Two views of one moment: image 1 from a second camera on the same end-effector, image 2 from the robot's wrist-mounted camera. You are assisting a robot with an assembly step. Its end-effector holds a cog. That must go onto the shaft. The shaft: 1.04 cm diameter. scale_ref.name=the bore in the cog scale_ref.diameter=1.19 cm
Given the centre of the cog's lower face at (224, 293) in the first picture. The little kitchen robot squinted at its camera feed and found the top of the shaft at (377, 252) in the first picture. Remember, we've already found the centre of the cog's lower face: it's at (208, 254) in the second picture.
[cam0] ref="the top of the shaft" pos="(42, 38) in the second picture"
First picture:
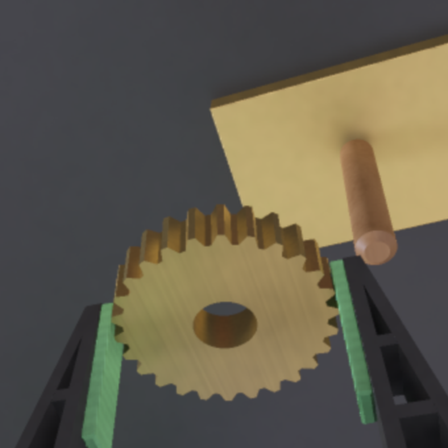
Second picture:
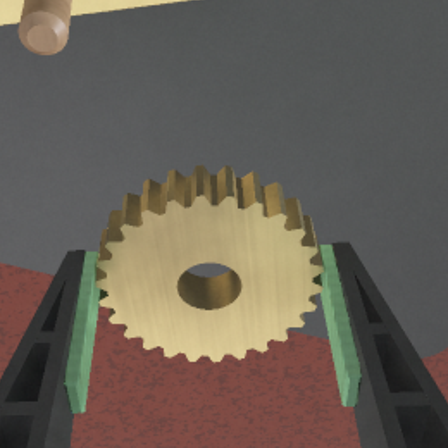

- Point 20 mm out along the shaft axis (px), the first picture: (387, 301)
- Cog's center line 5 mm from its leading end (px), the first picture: (224, 310)
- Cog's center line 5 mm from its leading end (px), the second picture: (208, 272)
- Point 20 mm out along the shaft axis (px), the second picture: (33, 93)
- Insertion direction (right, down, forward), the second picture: [-0.06, -0.70, 0.71]
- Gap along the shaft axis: 41.8 mm
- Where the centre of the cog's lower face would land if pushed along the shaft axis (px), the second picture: (194, 123)
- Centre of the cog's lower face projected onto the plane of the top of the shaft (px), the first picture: (233, 188)
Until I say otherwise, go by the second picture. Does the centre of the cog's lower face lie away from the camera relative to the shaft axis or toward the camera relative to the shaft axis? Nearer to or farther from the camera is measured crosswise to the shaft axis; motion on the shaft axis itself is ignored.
Away
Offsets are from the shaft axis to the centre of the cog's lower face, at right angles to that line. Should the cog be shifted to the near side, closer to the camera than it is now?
Yes
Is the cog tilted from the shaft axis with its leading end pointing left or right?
Right
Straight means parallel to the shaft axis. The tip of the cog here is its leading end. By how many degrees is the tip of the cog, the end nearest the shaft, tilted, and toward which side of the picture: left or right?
3.7° to the right
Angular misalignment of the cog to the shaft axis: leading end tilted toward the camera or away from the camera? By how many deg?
Away, 5.3°
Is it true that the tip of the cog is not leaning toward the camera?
Yes
